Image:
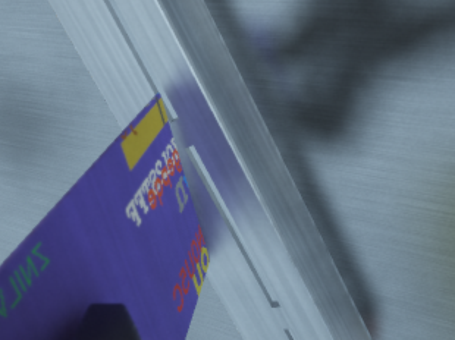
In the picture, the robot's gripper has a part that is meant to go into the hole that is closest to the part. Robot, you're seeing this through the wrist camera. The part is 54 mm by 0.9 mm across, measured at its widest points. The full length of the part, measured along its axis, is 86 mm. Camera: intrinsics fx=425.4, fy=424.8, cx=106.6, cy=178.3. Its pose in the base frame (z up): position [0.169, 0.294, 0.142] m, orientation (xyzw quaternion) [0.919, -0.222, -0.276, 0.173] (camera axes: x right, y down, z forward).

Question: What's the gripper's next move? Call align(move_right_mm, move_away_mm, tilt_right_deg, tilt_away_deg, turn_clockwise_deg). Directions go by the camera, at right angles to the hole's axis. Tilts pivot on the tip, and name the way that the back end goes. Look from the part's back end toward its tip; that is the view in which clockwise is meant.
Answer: align(17.7, 8.5, -3, -2, -14)

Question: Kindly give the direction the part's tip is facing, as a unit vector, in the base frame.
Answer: [-0.02, 0.06, -1.00]

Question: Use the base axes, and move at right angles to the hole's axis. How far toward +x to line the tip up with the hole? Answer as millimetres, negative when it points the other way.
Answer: 5.3

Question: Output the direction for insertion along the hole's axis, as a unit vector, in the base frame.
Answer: [0.00, 0.00, -1.00]

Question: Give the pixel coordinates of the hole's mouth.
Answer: (234, 230)

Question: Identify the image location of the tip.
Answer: (185, 183)

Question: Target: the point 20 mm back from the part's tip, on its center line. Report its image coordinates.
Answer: (165, 223)

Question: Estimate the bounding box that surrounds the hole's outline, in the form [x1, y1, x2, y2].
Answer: [184, 145, 280, 308]

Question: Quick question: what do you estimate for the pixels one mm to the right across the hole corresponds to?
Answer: 3.7

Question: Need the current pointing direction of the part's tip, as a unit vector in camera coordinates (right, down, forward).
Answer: [0.39, -0.48, 0.78]

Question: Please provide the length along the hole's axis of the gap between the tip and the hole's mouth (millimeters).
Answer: 1.6

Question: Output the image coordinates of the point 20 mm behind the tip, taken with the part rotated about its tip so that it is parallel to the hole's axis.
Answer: (162, 220)

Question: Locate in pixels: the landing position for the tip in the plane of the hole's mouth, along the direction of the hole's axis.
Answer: (187, 180)
